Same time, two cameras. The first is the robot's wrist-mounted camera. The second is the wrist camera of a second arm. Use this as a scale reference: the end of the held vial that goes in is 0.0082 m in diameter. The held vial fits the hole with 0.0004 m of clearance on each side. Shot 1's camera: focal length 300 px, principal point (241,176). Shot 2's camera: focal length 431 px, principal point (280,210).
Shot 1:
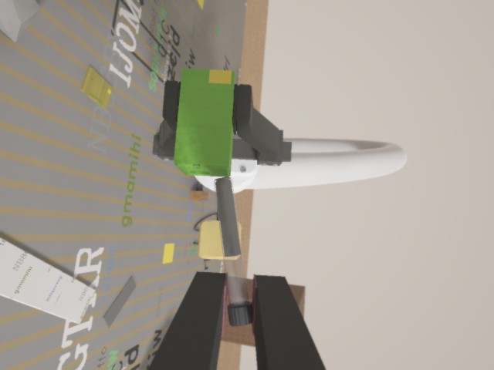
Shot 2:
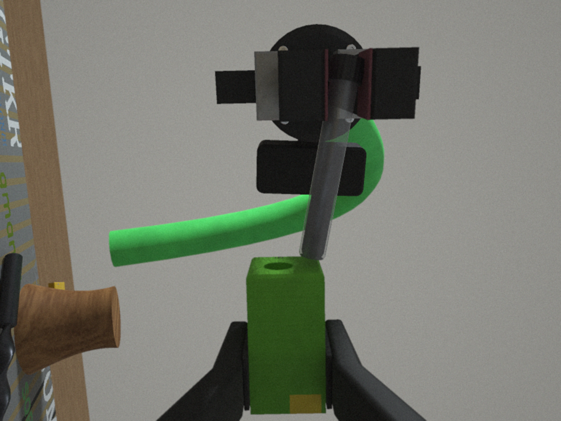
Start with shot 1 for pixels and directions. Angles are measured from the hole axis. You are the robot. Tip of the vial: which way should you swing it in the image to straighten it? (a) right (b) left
a
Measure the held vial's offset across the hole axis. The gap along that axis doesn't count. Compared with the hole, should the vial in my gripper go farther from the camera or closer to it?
It should go farther from the camera.
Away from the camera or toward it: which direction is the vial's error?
Toward the camera.
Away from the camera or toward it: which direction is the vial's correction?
Away from the camera.
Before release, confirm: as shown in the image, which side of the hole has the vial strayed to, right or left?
Right
